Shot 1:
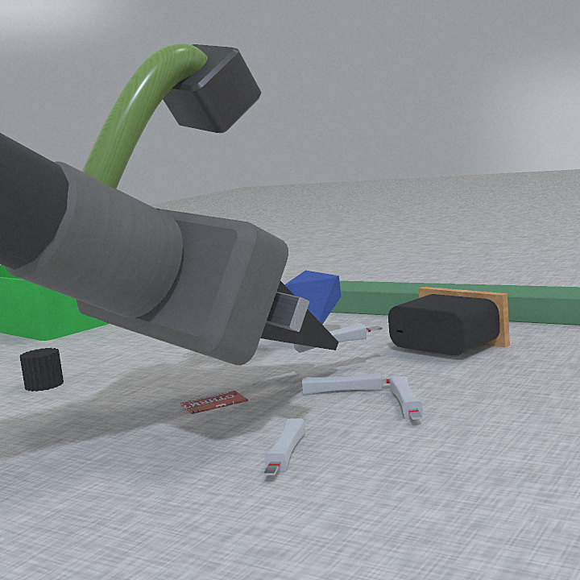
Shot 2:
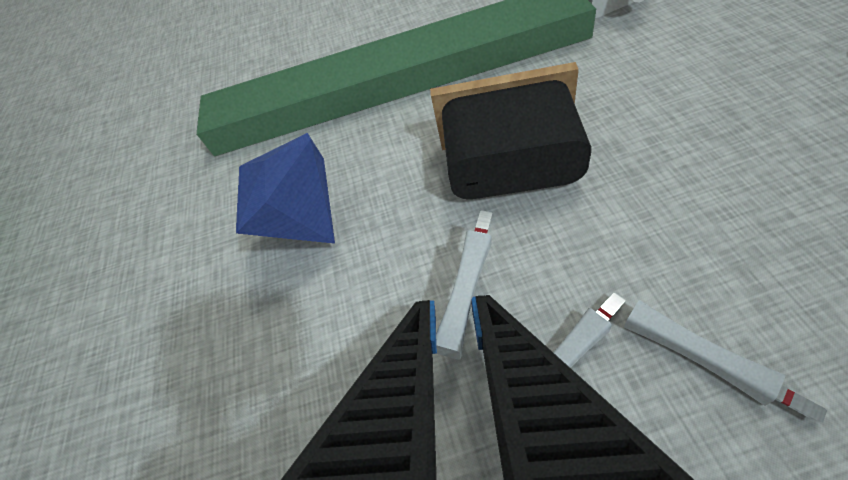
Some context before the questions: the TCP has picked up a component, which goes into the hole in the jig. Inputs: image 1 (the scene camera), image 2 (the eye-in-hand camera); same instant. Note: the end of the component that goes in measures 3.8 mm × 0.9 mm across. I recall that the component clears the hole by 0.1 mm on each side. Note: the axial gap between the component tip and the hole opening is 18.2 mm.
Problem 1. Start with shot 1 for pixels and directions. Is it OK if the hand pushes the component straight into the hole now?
Not yet. Swing the component's tail end 7 deg down in the image and 19 deg towards the camera, pivoting on its tip. Roll it 5 deg counterclockwise, as seen from its tail end. Move the component 5 mm down in the image and 5 mm away from the camera. Then guide it straight in.
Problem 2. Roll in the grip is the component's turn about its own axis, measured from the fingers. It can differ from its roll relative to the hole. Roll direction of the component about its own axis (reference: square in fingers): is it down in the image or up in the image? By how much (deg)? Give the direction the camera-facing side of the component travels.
Unclear from this view: probably between 11 deg up and 19 deg down. I'd look again from closer, or from another side.
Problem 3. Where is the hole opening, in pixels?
[399, 331]
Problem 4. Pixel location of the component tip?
[380, 327]
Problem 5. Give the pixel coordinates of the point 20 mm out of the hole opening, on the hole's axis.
[374, 340]
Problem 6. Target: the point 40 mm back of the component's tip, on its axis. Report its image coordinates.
[307, 342]
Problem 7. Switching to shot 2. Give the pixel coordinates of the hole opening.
[472, 183]
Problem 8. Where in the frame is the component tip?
[486, 212]
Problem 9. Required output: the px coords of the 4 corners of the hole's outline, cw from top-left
[466, 183], [477, 181], [478, 184], [466, 186]
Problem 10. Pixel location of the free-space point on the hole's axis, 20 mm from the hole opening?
[479, 230]
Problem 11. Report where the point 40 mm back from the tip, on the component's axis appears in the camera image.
[451, 332]
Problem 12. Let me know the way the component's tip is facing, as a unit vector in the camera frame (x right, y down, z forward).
[0.30, -0.81, 0.51]
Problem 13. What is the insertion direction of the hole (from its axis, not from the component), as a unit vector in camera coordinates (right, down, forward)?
[-0.05, -0.81, 0.59]
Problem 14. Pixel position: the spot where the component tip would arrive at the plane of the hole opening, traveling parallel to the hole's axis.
[479, 169]
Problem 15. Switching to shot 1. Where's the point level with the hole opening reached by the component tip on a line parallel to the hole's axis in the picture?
[403, 319]
